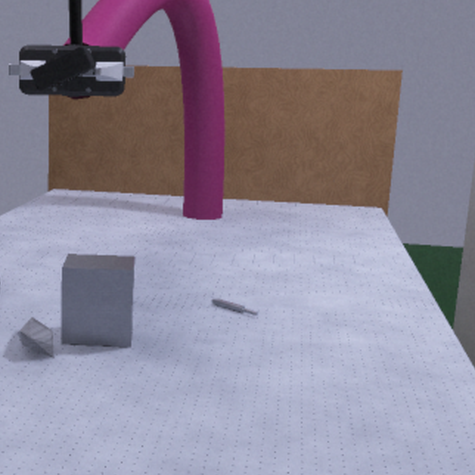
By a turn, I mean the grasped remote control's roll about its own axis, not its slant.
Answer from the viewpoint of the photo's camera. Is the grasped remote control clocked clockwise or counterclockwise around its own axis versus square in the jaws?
counterclockwise

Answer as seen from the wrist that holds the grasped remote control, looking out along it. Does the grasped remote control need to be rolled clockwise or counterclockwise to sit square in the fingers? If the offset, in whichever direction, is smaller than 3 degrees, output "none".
counterclockwise

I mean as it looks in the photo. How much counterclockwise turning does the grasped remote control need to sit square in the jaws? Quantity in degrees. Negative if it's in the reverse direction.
-26
